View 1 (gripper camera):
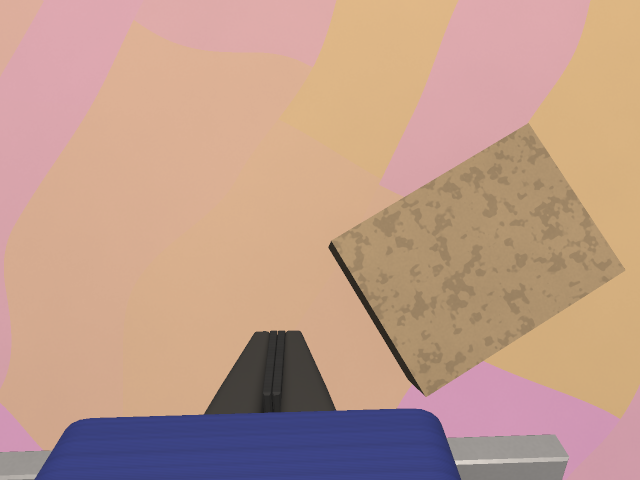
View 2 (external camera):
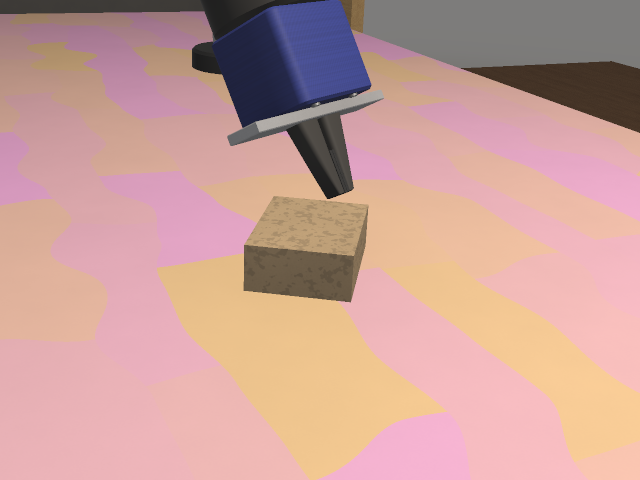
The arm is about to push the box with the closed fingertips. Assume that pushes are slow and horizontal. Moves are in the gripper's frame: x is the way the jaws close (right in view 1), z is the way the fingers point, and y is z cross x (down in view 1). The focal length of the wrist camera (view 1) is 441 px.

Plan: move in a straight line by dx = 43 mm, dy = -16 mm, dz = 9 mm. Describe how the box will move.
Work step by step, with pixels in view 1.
The push goes from (278, 345) to (419, 278).
In view 1, it goes mostly right.
The center of mass is at (464, 257). Projected to the push's height, it's at (471, 256).
The push's line passes through the center of mass.
Pushing right, through the center of mass, slides it with almost no turn.
Answer: It slides along with almost no turn.

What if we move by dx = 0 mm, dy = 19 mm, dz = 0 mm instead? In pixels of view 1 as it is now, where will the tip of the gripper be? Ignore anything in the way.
(281, 395)

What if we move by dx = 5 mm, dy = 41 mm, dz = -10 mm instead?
(300, 472)
